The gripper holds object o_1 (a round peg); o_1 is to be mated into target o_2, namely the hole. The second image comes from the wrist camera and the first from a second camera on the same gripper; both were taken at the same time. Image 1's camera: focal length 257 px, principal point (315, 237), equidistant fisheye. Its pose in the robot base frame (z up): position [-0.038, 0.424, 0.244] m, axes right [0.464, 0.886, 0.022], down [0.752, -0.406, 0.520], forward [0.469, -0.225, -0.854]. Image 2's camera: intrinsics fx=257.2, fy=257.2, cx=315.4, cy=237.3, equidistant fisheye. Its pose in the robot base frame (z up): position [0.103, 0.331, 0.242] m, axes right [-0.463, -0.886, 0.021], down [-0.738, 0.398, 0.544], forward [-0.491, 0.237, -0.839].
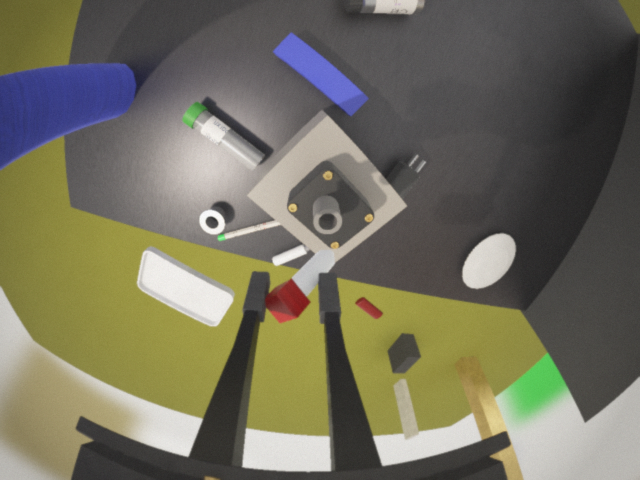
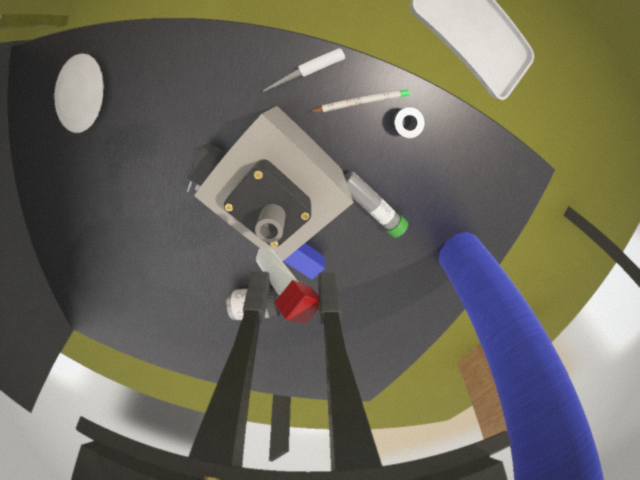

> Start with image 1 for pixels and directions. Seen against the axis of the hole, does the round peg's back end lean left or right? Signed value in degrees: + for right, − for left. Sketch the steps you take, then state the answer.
Tip at (330, 252)
50 mm back along its center line: (279, 308)
If it were straight, that would be at (339, 320)
The difference has a component of 58.5 px left
At about 2.35 px/mm, that's 58.5 / 2.35 = 24.9 mm
Its back end leans asin(24.9 / 50) = 30° that way, so its tip points right
Final answer: -30
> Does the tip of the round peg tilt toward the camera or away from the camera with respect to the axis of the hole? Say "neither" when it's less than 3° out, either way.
Away
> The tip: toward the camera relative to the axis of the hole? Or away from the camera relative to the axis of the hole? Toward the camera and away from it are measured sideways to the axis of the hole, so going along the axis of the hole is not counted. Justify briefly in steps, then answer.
Image 1: tip at (330, 252), hole at (327, 221)
Image 2: tip at (261, 250), hole at (268, 231)
Let g be the gap along the axis, d the offset away from image 1's camera, and s the offset to the right in image 1
s ≈ -0.5 mm
In image 1 it looks 17.6 mm out along the axis: 0.47 g + 0.88 d = 17.6
In image 2 it looks 11.8 mm out along the axis: 0.54 g - 0.76 d + 0.36 s = 11.8
Solving: g = 28.7 mm, d = 4.7 mm
Final answer: Away
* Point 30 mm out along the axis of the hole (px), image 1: (331, 247)
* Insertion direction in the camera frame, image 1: [-0.02, -0.52, 0.85]
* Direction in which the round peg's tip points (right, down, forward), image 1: [0.49, -0.44, 0.75]
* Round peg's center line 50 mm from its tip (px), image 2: (304, 309)
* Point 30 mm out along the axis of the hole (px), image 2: (262, 258)
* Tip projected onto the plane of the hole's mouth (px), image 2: (268, 225)
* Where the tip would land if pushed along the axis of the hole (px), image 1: (327, 228)
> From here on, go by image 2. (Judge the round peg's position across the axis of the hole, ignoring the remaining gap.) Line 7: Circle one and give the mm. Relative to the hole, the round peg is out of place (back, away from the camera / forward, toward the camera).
Forward, toward the camera, 4.4 mm
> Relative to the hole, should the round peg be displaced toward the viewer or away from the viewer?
Away from the viewer
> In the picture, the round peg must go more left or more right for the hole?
More right
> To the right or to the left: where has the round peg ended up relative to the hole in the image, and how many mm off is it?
To the left, 1.6 mm
